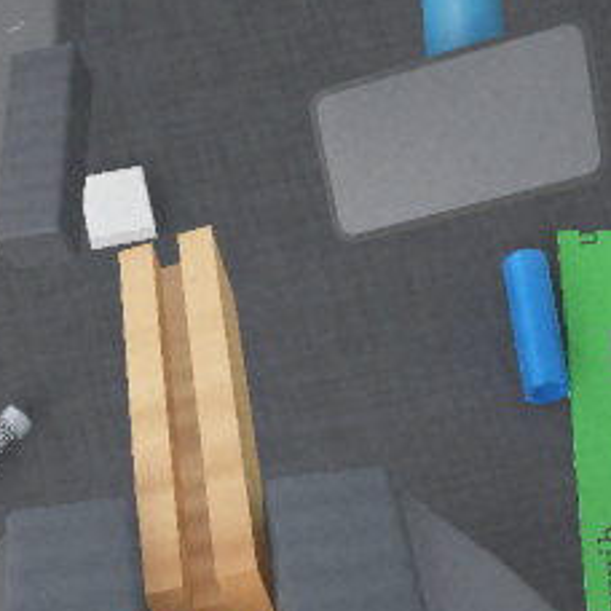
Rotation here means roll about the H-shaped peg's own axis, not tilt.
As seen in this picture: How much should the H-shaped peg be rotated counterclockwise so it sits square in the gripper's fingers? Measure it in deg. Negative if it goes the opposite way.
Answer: -11

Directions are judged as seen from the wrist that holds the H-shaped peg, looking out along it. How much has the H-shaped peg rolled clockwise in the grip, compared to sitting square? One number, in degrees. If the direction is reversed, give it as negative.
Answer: -11

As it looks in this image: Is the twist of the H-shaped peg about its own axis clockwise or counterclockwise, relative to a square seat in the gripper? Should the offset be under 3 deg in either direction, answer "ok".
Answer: counterclockwise
